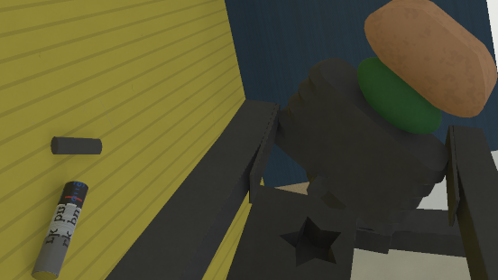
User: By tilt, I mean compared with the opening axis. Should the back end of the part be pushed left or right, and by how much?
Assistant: Left, 19°
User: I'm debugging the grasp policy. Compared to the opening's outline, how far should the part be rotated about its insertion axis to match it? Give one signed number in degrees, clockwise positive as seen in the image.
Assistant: -21°
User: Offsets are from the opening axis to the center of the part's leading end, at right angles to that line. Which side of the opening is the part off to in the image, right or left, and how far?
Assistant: Left, 1.4 mm
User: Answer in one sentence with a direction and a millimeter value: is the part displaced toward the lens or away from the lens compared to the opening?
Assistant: It is displaced 0.6 mm away from the lens.
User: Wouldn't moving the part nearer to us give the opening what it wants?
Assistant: Yes
